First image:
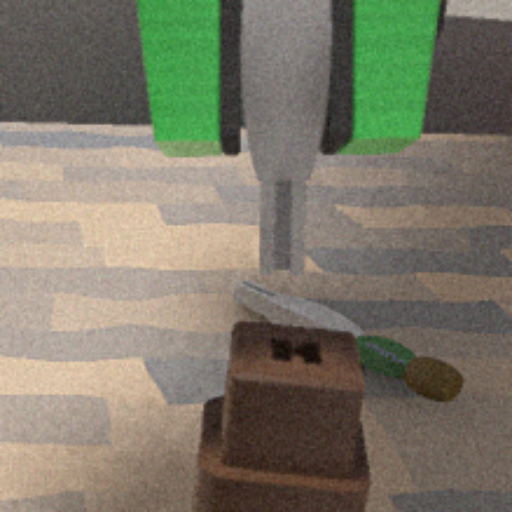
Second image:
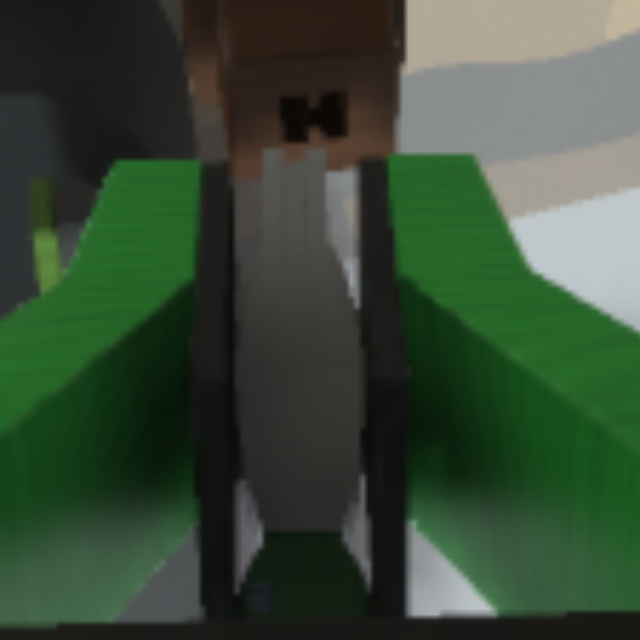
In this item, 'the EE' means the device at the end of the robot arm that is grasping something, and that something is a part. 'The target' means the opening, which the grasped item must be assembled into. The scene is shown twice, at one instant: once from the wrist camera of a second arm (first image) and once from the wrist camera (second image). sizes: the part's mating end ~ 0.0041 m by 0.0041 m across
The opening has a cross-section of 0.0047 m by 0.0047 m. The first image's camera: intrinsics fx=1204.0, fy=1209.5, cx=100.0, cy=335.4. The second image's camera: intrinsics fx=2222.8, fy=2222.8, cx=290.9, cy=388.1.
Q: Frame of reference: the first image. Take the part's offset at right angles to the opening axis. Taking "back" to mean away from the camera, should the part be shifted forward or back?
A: forward
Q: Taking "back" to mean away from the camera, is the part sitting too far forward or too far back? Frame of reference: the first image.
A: too far back
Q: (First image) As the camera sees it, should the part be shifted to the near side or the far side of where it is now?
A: the near side
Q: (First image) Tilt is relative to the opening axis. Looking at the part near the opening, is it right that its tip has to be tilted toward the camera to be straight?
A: No
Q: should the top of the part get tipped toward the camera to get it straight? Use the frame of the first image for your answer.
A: yes
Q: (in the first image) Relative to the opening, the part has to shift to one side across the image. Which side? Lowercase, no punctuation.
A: right
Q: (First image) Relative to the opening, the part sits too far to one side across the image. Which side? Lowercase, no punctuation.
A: left
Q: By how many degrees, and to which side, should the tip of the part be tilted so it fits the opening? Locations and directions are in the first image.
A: 6.4° to the left
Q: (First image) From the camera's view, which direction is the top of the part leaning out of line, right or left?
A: Left
